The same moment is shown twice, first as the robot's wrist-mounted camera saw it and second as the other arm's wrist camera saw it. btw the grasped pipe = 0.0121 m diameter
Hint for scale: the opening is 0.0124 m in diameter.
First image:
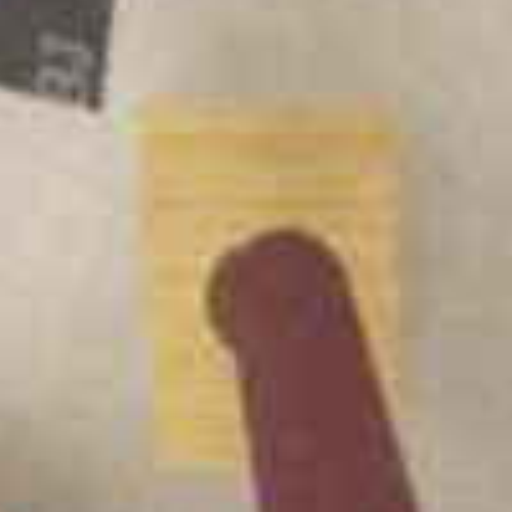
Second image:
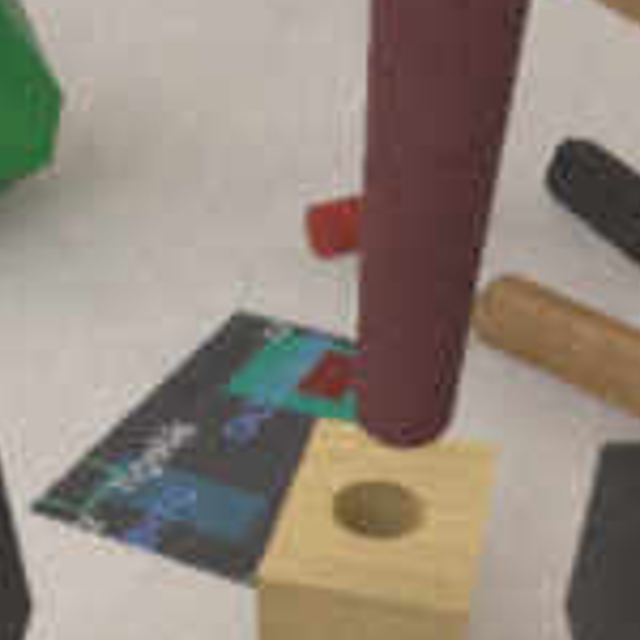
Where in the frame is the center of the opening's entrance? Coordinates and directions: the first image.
[264, 302]

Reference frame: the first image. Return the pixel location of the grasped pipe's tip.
[287, 294]

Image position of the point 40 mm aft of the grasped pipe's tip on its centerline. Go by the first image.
[326, 464]

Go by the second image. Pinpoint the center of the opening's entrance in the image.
[377, 508]

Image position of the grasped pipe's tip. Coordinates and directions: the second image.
[404, 407]

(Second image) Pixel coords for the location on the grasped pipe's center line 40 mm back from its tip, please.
[433, 141]

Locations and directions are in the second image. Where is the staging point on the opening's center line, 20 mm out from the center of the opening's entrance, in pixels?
[389, 377]

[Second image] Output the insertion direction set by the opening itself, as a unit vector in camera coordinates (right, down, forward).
[-0.02, 0.74, 0.67]

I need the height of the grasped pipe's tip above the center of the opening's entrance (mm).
16 mm

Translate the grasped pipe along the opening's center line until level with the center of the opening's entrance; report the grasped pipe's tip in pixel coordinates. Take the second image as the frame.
[393, 511]

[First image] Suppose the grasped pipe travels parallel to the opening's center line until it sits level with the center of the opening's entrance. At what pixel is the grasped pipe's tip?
[285, 302]

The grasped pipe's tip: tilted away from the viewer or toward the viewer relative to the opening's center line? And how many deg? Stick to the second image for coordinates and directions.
away, 21 degrees

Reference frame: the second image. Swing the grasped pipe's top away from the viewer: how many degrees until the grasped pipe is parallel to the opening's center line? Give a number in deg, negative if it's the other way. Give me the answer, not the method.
21

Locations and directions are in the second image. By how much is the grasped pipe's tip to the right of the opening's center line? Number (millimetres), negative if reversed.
2

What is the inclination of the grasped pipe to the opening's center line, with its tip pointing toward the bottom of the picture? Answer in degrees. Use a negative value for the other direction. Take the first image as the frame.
-21
